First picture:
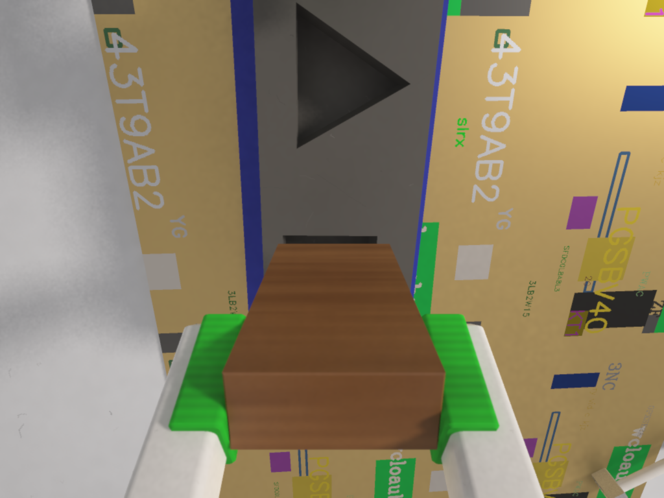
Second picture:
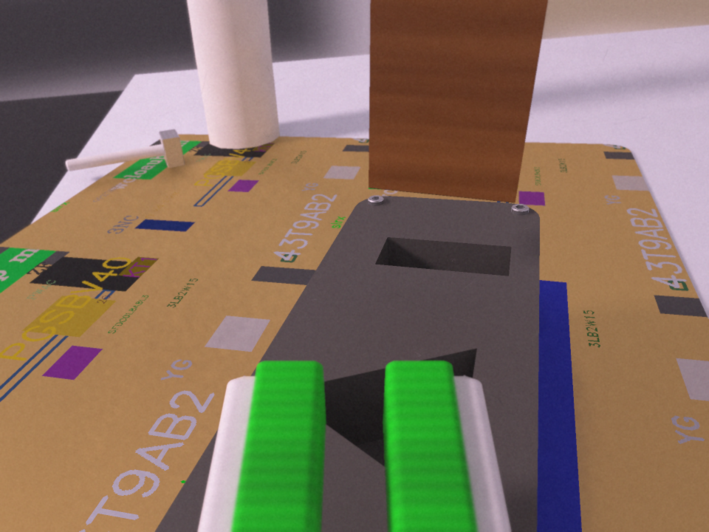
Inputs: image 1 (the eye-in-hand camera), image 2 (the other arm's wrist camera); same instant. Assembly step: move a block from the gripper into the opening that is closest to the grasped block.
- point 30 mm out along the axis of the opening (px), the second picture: (447, 139)
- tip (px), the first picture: (333, 266)
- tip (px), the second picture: (443, 181)
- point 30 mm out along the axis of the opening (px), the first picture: (335, 297)

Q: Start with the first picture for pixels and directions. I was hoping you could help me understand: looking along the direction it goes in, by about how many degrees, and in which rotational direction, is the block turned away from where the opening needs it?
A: 2° counterclockwise

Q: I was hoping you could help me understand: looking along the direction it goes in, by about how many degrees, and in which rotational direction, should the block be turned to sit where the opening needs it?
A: 2° clockwise
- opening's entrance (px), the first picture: (329, 255)
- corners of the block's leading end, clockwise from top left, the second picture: (380, 162), (516, 175), (515, 203), (368, 188)
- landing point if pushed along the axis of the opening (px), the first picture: (329, 239)
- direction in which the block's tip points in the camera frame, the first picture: [0.00, -0.32, 0.95]
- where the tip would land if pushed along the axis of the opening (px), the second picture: (441, 267)
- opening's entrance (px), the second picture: (444, 255)

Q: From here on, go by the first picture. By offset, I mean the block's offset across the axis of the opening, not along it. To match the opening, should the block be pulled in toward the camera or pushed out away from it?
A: Pushed out
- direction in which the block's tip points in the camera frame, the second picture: [0.01, 0.83, 0.56]
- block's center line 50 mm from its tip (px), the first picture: (333, 371)

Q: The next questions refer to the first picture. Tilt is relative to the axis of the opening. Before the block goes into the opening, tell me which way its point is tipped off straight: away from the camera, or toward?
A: Away

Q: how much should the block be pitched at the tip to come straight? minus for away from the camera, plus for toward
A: +4°
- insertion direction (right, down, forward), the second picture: [0.05, 0.86, 0.50]
